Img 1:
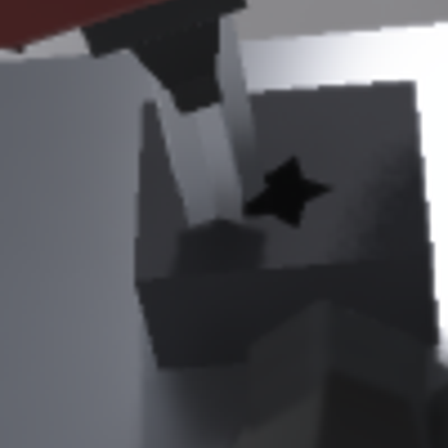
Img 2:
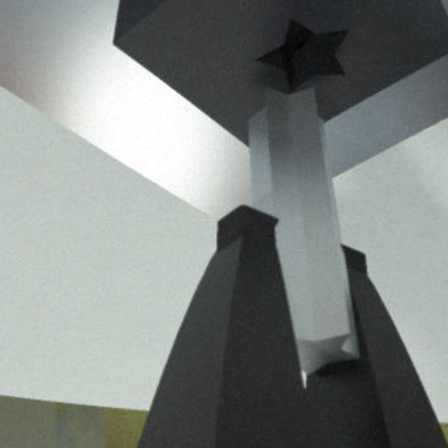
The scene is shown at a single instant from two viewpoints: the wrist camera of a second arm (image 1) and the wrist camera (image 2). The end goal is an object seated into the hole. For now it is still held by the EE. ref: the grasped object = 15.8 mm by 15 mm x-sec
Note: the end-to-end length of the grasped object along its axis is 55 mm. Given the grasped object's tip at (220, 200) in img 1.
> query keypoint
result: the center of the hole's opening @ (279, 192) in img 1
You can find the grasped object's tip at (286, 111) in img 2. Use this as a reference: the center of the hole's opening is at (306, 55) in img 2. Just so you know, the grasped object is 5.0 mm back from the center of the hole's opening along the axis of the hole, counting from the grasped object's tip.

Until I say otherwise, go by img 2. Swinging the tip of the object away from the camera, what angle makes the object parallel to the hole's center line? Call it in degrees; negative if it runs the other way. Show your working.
If it were straight, the object would be seen about 45° from end-on
It's seen about 43° from end-on
Its back end leans 45 - 43 = 2° closer to the camera, so its tip points farther from the camera
Answer: -2
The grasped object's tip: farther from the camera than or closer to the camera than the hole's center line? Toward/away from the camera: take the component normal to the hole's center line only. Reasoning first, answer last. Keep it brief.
Img 2: tip at (286, 111), hole at (306, 55)
Img 1: tip at (220, 200), hole at (279, 192)
Let g be the gap along the axis, d the offset away from img 2's camera, and s the offset to the right in img 2
s ≈ -6.0 mm
In img 2 it looks 10.5 mm out along the axis: 0.65 g + 0.76 d + 0.03 s = 10.5
In img 1 it looks 0.4 mm out along the axis: 0.73 g - 0.57 d - 0.39 s = 0.4
Solving: g = 5.0 mm, d = 9.8 mm
Answer: farther
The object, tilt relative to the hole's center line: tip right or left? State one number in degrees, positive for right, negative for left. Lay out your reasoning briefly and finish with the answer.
Tip at (286, 111)
50 mm back along its center line: (310, 328)
If it were straight, that would be at (321, 331)
The difference has a component of 10.8 px left
At about 6.22 px/mm, that's 10.8 / 6.22 = 1.7 mm
Its back end leans asin(1.7 / 50) = 2° that way, so its tip points right
Answer: 2
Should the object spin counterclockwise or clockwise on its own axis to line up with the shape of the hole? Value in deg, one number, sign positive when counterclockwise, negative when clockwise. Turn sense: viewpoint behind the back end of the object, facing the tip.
-13
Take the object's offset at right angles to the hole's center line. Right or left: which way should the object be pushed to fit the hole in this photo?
It should be pushed to the right.
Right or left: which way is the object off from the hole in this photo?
It's off to the left.
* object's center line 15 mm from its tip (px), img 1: (206, 134)
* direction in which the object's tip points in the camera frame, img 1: [0.05, 0.66, 0.75]
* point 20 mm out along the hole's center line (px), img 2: (320, 126)
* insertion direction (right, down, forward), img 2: [-0.15, -0.84, 0.53]
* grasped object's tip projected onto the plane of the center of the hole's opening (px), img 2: (284, 95)
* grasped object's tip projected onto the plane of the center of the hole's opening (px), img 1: (225, 219)
